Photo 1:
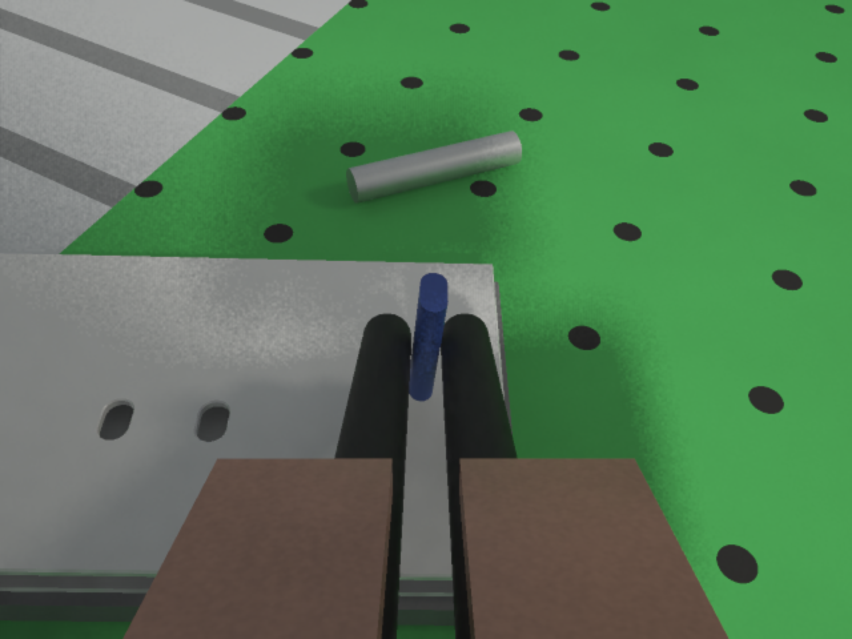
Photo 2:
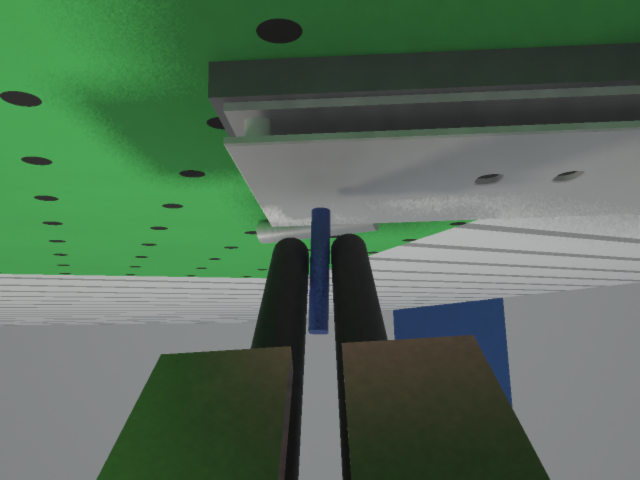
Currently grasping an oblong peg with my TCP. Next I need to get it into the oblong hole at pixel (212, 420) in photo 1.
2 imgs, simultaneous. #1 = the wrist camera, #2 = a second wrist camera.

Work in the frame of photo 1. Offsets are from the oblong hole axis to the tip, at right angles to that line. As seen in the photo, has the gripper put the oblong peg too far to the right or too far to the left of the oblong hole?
It has put it too far to the right.
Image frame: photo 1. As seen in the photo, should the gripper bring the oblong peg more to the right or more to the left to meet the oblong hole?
It should bring it more to the left.
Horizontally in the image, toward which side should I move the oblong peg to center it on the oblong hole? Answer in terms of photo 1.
The left.
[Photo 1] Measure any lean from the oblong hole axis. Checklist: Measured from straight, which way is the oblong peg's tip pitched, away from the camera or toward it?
The tip is pitched 7.2° away from the camera.
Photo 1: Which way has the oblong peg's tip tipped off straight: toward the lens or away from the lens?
Away from the lens, by 7.2°.
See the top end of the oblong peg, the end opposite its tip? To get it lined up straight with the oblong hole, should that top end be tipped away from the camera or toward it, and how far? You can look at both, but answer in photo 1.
Away from the camera, 7.2 degrees.
